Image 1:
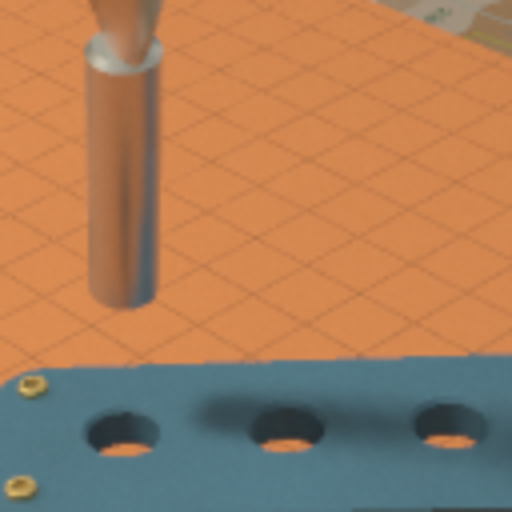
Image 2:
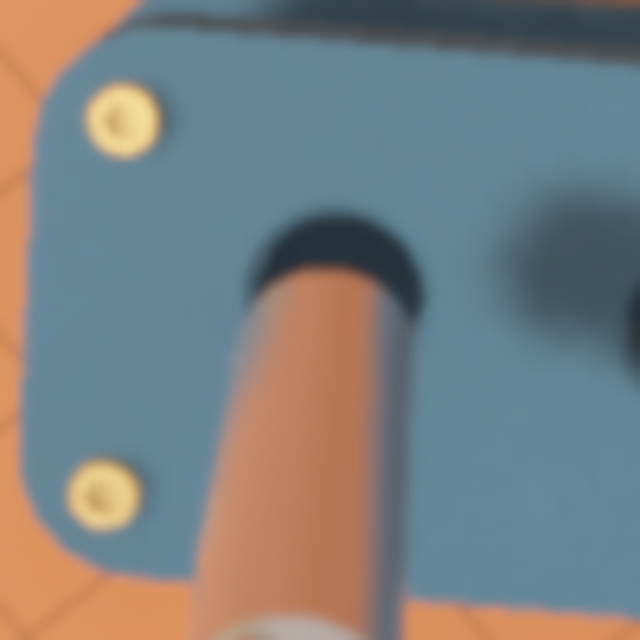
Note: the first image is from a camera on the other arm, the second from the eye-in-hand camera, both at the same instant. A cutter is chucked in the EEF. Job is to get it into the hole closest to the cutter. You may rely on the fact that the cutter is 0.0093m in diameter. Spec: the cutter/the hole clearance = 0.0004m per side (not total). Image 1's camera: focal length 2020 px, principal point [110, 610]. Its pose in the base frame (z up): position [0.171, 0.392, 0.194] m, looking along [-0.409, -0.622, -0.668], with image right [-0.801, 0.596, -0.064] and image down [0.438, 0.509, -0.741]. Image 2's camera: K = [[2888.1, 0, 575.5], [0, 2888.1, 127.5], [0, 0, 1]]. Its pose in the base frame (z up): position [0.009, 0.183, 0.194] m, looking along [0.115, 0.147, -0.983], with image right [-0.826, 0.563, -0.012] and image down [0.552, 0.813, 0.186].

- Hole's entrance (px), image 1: [123, 430]
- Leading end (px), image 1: [123, 291]
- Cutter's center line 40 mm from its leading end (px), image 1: [123, 29]
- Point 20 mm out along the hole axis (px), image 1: [114, 307]
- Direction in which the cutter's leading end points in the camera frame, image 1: [0.01, 0.64, 0.77]
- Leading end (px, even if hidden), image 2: [327, 346]
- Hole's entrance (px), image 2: [338, 299]
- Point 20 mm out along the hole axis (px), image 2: [303, 392]
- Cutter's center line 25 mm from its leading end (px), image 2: [303, 574]
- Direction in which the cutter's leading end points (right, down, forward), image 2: [-0.04, -0.33, 0.94]
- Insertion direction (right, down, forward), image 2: [0.01, -0.19, 0.98]
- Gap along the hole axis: 20.6 mm
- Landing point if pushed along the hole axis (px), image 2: [361, 255]
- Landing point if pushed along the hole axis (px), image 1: [132, 418]
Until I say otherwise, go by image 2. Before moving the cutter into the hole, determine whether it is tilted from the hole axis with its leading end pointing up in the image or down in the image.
Up
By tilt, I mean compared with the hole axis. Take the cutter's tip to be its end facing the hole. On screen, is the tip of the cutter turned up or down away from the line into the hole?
up
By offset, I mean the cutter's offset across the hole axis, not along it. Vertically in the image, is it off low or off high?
High
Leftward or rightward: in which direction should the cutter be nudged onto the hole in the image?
Leftward
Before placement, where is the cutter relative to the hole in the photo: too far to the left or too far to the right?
It's too far to the right.
